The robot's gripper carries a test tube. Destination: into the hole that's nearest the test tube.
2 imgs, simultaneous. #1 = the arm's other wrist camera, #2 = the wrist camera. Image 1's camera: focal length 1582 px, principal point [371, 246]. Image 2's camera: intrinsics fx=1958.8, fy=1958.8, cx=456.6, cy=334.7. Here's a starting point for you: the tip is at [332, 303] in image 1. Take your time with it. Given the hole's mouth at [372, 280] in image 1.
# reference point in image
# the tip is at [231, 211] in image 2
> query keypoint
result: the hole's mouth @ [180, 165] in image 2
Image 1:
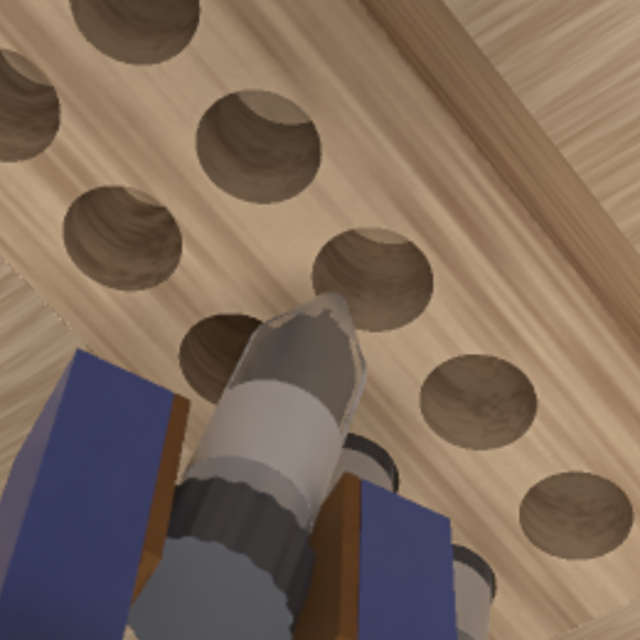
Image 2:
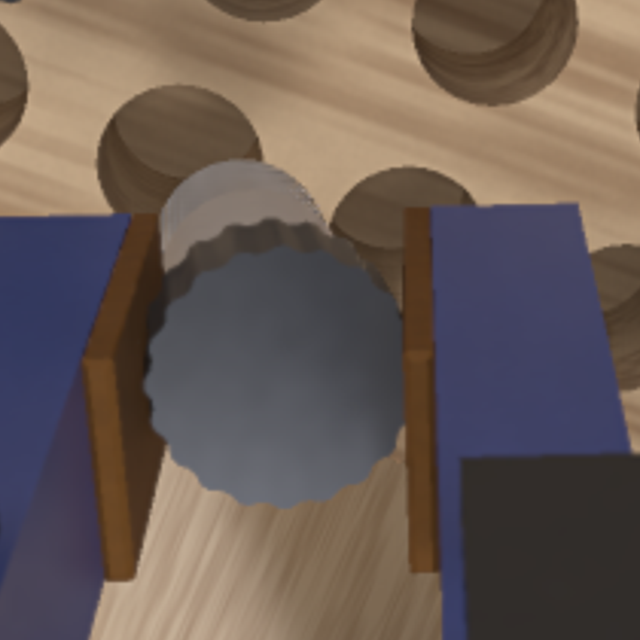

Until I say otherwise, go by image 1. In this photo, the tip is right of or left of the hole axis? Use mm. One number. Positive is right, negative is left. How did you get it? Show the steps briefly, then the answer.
Tip at [332, 303], hole at [372, 280]
Gap along the axis ≈ 11.1 mm
Pushed straight in, it lands at [344, 255]
Its miss has a component of 33.0 px left
Scale that way ≈ 8.04 px/mm
Offset = 33.0 / 8.04 = 4.1 mm
Answer: -4.1
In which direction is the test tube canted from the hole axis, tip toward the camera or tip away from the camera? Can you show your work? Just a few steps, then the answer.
If it were straight, the test tube would be seen about 33° from end-on
It's seen about 37° from end-on
Its rear end leans 37 - 33 = 4° away from the camera, so its tip points toward the camera
Answer: toward
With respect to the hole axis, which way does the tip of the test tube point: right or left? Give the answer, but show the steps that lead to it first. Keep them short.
Tip at [332, 303]
50 mm back along its center line: [203, 603]
If it were straight, that would be at [262, 598]
The difference has a component of 57.0 px left
At about 10.95 px/mm, that's 57.0 / 10.95 = 5.2 mm
Its rear end leans asin(5.2 / 50) = 6° that way, so its tip points right
Answer: right
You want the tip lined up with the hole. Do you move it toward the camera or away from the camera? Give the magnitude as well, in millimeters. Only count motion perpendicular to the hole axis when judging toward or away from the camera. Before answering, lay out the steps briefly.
Image 1: tip at [332, 303], hole at [372, 280]
Image 2: tip at [231, 211], hole at [180, 165]
Let g be the gap along the axis, d the offset away from image 1's camera, and s the offset to the right in image 1
s ≈ -4.1 mm
In image 1 it looks 3.6 mm out along the axis: 0.53 g + 0.85 d + 0.02 s = 3.6
In image 2 it looks 3.3 mm out along the axis: 0.27 g - 0.83 d + 0.48 s = 3.3
Solving: g = 11.3 mm, d = -2.7 mm
Answer: 2.7 mm away
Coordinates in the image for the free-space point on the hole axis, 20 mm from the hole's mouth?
[354, 372]
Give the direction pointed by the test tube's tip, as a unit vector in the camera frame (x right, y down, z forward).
[0.22, -0.52, 0.83]
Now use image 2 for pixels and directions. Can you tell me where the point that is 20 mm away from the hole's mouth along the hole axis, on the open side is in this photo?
[171, 231]
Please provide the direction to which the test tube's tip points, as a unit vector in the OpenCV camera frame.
[-0.17, -0.27, 0.95]
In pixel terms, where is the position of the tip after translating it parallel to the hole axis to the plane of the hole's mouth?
[232, 176]
